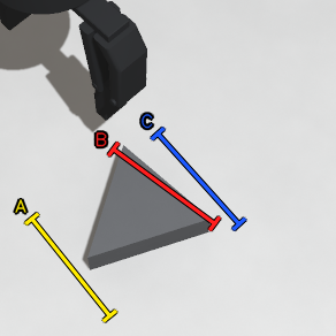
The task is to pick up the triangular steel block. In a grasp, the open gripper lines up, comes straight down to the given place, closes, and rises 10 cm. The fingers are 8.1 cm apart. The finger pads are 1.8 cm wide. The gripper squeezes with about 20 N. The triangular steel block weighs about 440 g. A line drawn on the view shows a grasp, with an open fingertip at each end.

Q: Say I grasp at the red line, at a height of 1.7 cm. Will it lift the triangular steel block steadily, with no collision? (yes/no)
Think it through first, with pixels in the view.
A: Open fingertips: (113, 149) and (214, 223)
Way in: clear.
The fingers overlap it by 0.5 cm from their tips.
Width at the pads: 7.2 cm
Once gripped, the pads press on it head-on.
Weight: about 440 g
Center of mass: (140, 213), 2.0 cm horizontally from the middle of where it's gripped
The pads can hold that.
Answer: yes
